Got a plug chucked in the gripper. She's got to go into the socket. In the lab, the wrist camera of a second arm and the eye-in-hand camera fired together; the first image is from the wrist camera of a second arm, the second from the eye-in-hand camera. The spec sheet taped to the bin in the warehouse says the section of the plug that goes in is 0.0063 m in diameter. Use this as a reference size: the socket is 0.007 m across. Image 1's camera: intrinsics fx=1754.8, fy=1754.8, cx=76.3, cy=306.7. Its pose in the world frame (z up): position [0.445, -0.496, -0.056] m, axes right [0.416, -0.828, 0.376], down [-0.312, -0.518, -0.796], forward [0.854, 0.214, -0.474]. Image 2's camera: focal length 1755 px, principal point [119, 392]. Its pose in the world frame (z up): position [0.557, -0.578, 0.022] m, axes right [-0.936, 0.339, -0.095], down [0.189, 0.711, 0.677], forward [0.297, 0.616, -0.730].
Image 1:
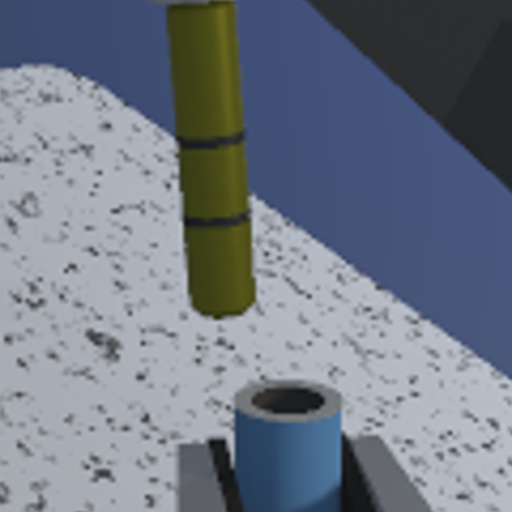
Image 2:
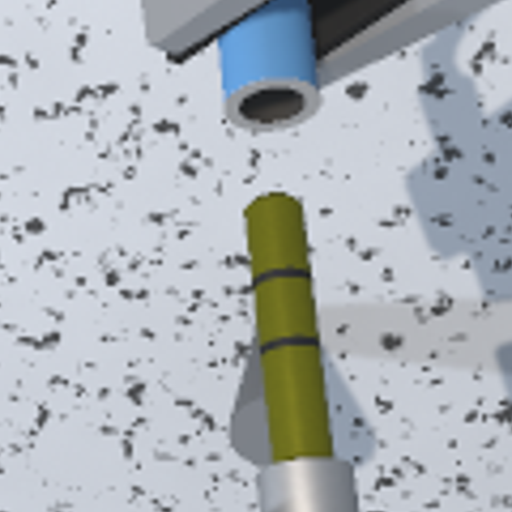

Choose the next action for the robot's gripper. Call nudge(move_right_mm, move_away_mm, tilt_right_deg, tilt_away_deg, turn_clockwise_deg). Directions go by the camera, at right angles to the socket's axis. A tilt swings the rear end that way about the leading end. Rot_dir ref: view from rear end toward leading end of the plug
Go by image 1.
nudge(6.1, -5.1, 4, -2, 0)
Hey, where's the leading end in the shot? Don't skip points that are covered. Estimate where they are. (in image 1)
[223, 311]
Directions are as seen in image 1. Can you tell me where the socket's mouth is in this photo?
[288, 400]
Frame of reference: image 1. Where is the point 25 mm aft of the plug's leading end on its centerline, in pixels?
[203, 50]
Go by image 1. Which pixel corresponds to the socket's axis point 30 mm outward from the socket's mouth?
[291, 83]
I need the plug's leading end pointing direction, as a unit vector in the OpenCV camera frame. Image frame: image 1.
[0.10, 0.95, 0.29]
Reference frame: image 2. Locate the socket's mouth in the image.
[272, 105]
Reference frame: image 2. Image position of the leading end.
[272, 200]
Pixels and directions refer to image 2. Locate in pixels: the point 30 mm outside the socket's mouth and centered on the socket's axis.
[302, 370]
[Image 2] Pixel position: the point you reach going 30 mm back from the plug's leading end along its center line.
[304, 471]
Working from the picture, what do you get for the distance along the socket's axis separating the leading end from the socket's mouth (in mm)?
7.0 mm
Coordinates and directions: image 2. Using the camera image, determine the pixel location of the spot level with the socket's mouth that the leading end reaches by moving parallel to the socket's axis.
[266, 144]
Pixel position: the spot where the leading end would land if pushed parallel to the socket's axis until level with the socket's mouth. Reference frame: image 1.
[223, 379]
